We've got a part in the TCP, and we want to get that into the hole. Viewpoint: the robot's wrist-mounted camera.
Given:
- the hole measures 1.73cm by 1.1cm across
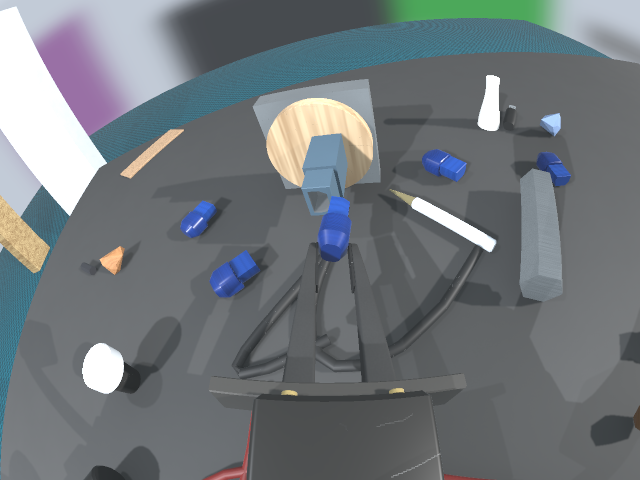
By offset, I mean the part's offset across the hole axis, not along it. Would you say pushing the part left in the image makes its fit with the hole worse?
No
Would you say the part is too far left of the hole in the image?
No
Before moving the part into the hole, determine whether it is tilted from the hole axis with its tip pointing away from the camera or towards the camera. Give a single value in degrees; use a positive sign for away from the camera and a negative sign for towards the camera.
+3
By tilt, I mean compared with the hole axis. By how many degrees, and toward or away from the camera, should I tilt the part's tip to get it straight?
3 degrees, toward the camera.
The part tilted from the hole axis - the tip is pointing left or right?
right
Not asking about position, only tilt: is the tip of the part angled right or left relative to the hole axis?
right
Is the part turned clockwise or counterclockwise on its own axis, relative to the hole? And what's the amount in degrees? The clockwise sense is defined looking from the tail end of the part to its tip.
clockwise, 14°
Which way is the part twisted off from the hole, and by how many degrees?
Clockwise, 14°
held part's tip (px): (340, 208)
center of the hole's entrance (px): (319, 202)
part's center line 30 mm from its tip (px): (332, 247)
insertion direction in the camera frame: [0.14, -0.78, 0.61]
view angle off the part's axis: 43°
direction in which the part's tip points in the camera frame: [0.18, -0.74, 0.65]
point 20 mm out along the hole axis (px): (314, 228)
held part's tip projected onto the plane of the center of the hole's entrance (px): (340, 204)
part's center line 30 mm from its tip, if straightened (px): (334, 249)
